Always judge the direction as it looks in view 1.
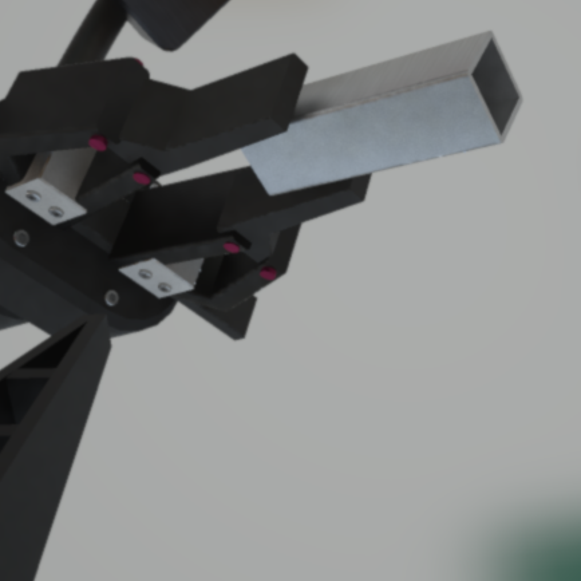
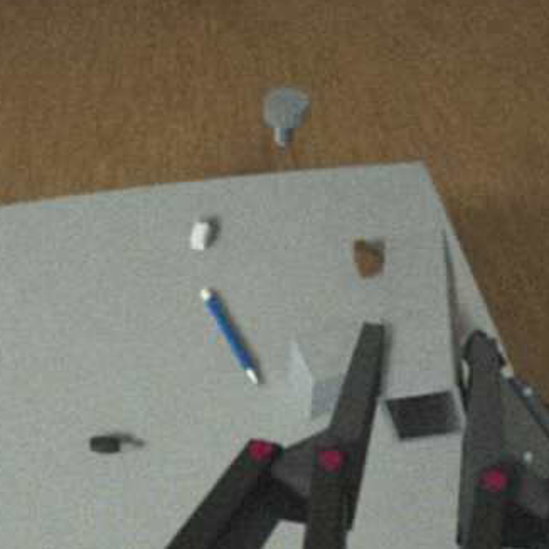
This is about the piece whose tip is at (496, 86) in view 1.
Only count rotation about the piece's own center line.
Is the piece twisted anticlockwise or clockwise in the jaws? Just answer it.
Clockwise
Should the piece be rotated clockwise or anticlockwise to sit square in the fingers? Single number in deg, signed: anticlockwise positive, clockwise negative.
17
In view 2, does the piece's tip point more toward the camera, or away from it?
Away
